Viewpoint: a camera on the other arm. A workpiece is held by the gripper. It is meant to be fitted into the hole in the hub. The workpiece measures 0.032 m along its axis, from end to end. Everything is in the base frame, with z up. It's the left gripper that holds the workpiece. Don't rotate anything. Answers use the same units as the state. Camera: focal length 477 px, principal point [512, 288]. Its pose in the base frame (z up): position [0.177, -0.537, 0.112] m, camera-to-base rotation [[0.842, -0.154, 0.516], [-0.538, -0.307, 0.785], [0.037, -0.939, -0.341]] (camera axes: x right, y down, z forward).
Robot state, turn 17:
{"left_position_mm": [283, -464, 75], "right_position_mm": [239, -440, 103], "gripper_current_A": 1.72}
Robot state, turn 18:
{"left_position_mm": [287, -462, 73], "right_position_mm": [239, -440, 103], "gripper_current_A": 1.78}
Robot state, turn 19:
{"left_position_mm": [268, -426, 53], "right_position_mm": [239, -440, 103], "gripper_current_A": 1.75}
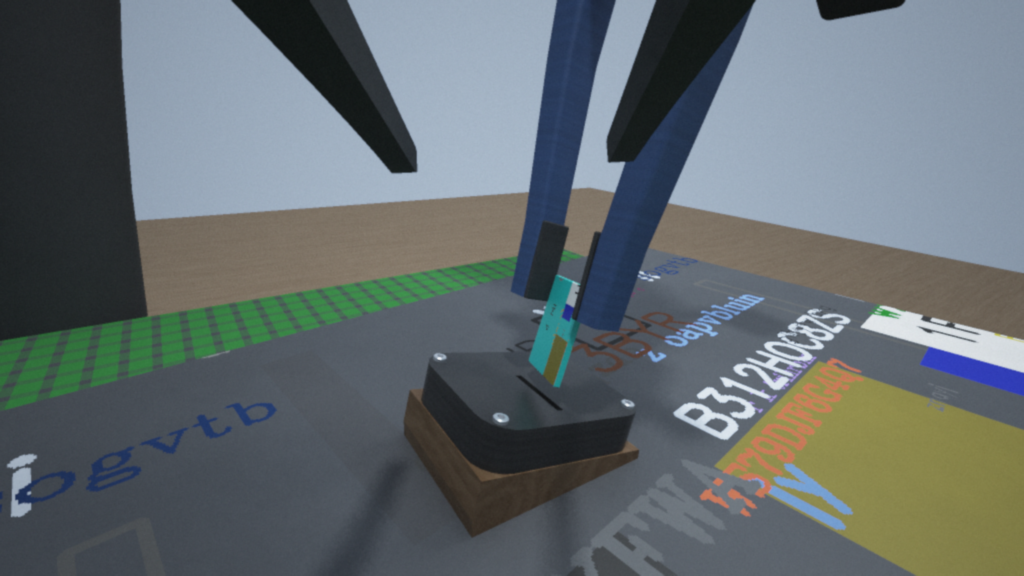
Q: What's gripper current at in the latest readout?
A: 1.75 A
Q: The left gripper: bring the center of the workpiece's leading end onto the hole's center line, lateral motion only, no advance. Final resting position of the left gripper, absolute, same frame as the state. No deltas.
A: [268, -426, 53]
